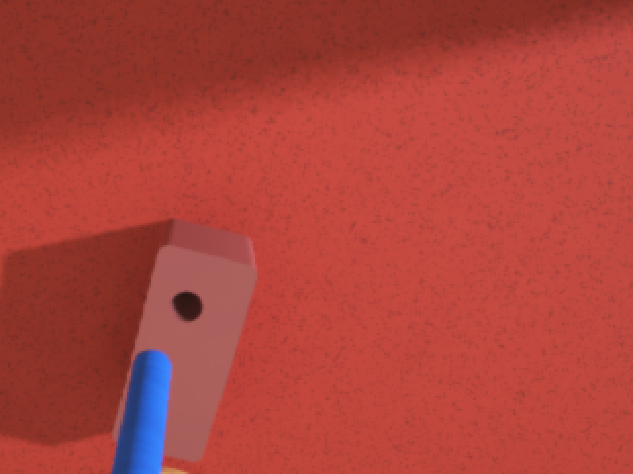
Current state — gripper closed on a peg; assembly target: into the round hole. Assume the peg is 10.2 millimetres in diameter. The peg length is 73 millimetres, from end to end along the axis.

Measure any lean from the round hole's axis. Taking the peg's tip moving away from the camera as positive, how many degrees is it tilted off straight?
-8°
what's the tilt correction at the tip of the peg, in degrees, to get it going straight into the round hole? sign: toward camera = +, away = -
-8°
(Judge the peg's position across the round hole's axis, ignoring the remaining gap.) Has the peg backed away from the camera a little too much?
No
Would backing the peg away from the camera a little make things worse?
No
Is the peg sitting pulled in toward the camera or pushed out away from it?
Pulled in toward the camera, 2.1 mm.
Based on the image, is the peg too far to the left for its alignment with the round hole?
Yes
